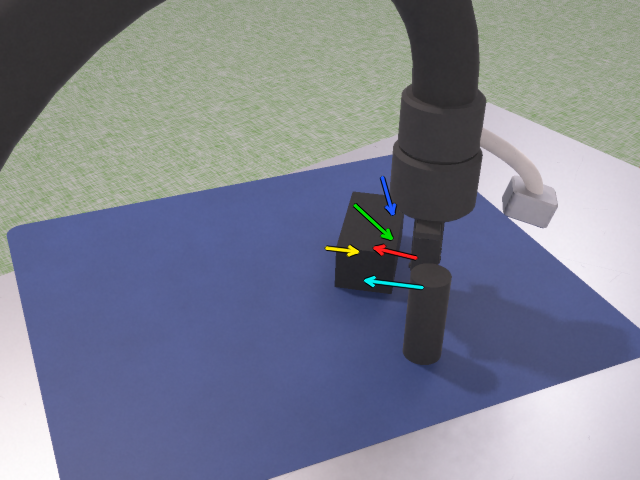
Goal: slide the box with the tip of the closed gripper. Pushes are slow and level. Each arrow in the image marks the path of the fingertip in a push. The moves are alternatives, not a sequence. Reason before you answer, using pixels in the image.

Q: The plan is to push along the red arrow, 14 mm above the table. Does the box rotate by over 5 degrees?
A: Center of mass: (371, 240)
Path: (415, 257) to (375, 248)
The line of the push goes through the center of mass.
That leaves almost no lever to turn it.
Answer: No.

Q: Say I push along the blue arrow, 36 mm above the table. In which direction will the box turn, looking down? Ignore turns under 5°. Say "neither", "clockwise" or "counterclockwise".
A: Center of mass: (371, 240)
Path: (382, 177) to (392, 213)
Looking along the push, its line passes 23 mm left of the center of mass.
Pushing on the left turns it clockwise.
Answer: clockwise

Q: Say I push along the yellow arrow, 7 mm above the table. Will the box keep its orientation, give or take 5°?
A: Center of mass: (371, 240)
Path: (326, 248) to (357, 251)
Looking along the push, its line passes 1 mm left of the center of mass.
That leaves almost no lever to turn it.
Answer: Yes
